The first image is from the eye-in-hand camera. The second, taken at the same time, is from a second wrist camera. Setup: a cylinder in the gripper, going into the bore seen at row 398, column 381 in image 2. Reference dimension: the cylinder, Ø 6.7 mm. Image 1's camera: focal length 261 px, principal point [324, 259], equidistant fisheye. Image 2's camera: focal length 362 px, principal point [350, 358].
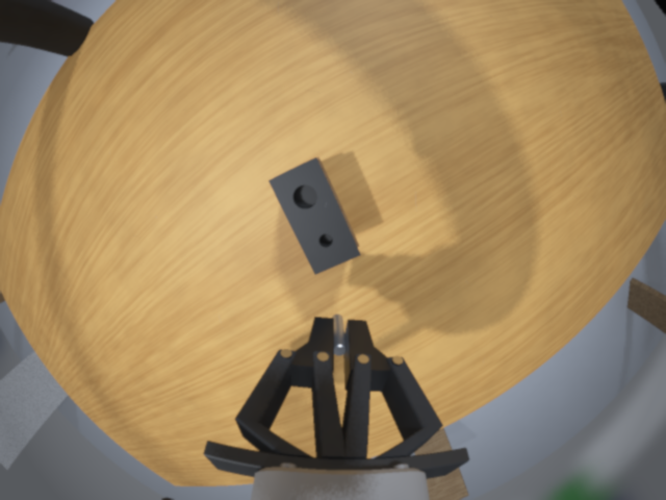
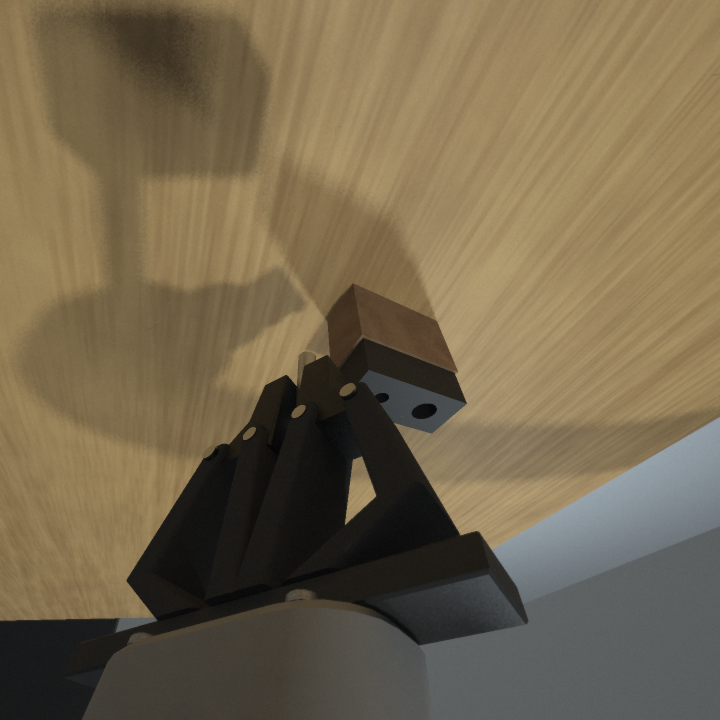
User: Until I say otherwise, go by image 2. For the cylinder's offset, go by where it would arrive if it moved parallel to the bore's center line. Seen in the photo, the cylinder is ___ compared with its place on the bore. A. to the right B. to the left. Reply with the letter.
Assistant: B

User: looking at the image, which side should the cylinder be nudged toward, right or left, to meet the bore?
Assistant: right

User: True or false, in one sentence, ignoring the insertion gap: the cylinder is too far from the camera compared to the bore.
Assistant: False, it is not too far from the camera.

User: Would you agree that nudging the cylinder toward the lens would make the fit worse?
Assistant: Yes
